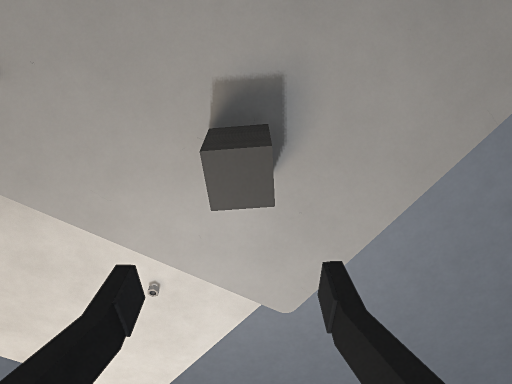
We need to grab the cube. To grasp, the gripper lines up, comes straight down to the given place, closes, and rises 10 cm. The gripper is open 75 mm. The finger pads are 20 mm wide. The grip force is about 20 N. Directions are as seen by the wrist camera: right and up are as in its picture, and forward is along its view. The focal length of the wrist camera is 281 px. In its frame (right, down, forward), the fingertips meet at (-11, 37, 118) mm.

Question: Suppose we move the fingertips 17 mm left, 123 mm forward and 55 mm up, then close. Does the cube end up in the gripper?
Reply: No.

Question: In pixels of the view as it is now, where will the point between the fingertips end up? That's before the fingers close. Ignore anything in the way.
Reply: (223, 170)

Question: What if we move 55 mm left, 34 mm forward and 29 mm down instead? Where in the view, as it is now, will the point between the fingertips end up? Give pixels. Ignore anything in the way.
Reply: (135, 314)

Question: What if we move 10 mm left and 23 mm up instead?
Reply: (206, 224)
